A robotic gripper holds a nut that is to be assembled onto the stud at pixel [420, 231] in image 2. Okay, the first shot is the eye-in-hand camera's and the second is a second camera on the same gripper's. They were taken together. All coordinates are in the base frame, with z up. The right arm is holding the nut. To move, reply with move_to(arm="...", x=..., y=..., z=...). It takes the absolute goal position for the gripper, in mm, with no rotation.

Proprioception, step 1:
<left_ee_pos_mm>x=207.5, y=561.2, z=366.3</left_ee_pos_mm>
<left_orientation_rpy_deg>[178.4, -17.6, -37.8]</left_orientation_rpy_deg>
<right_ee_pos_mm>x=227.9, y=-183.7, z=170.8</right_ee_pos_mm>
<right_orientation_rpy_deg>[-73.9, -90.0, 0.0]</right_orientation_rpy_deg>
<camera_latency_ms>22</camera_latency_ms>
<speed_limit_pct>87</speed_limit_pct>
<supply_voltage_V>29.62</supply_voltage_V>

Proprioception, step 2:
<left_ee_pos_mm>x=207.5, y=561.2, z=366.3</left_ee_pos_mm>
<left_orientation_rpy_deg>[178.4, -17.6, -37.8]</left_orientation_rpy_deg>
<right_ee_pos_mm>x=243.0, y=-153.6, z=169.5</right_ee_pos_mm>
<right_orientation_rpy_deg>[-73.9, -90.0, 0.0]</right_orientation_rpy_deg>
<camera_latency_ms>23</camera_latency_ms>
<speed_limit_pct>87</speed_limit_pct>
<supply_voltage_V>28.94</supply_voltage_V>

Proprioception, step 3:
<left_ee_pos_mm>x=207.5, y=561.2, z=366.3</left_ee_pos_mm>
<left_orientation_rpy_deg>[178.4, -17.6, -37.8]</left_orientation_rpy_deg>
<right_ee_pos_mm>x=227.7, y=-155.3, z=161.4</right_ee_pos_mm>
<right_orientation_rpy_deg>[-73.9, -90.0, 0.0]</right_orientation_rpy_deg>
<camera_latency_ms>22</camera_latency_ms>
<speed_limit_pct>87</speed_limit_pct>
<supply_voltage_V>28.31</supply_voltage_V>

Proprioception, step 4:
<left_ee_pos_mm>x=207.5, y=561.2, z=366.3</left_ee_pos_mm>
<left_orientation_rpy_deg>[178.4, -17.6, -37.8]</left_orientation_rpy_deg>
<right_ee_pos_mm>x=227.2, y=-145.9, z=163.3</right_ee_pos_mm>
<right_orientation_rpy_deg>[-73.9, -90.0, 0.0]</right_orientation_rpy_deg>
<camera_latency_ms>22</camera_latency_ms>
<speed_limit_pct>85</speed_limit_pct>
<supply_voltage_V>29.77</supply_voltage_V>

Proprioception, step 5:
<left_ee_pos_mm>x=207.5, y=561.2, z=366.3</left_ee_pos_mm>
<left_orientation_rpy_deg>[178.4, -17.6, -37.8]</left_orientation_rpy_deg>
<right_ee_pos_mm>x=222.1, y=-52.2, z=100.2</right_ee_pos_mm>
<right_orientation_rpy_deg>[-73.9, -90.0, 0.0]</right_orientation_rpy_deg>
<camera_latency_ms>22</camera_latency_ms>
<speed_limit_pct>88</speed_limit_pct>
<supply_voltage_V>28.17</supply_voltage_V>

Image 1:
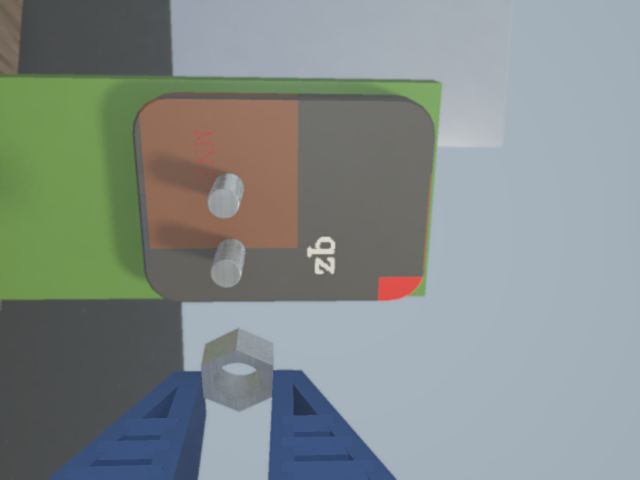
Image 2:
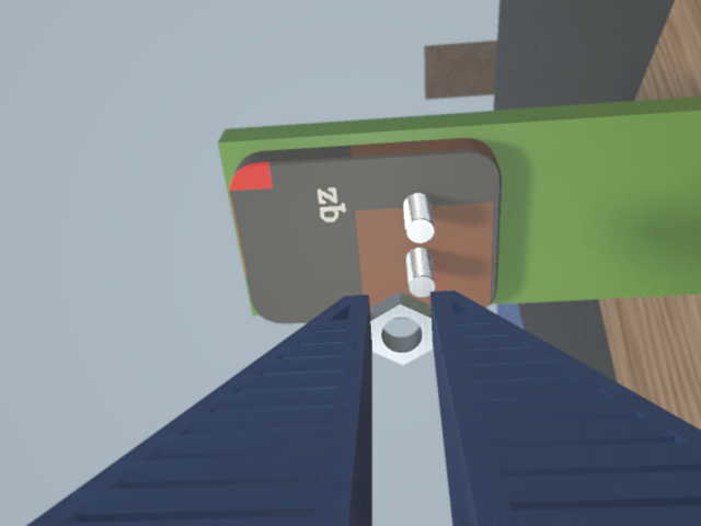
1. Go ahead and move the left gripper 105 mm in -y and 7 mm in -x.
move_to(arm="left", x=200.5, y=456.2, z=366.3)
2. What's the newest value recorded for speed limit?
88%
